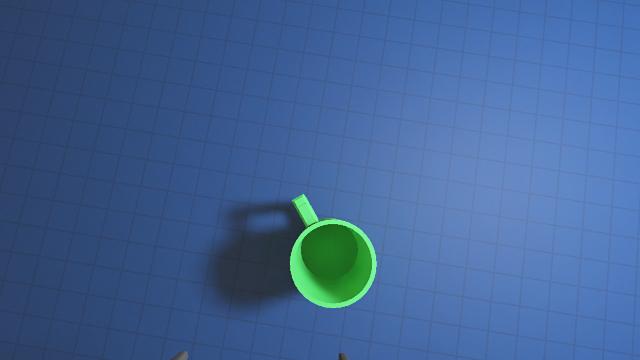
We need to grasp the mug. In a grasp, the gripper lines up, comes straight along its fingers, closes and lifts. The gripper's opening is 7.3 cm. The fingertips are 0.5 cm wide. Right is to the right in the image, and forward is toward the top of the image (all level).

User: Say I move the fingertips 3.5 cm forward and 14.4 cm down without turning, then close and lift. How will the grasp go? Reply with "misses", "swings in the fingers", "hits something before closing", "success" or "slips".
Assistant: success
